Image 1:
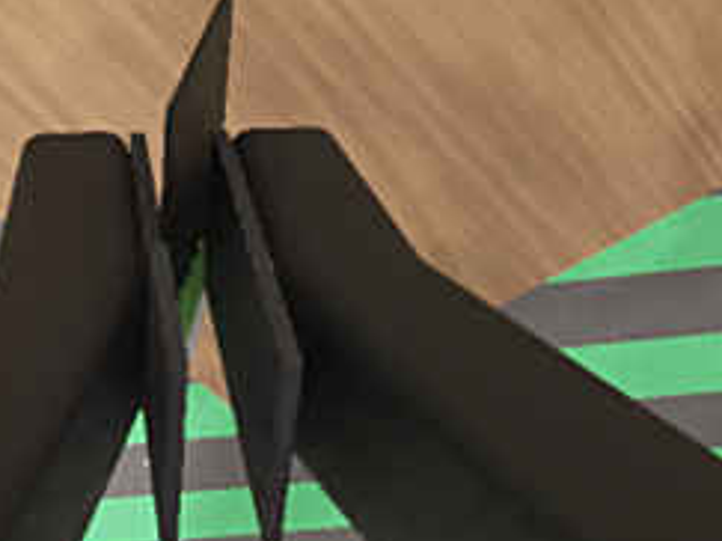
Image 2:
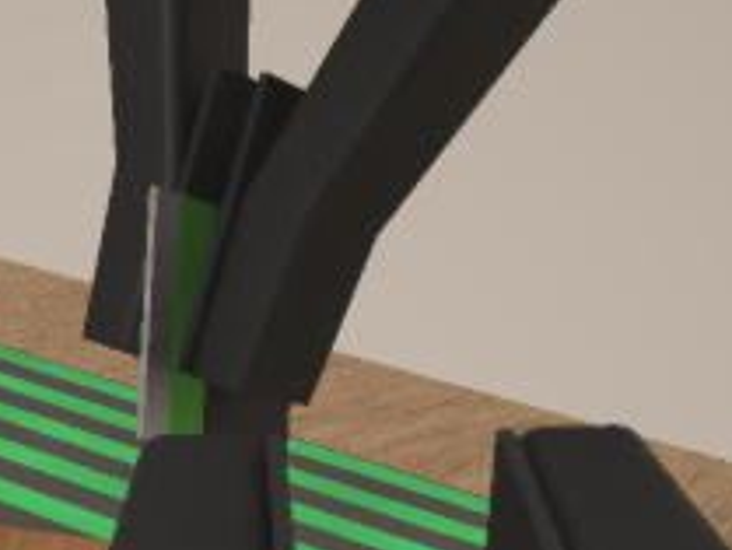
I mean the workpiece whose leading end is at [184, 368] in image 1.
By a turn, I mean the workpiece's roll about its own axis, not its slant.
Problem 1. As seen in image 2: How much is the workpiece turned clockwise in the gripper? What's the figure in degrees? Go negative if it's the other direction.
-16
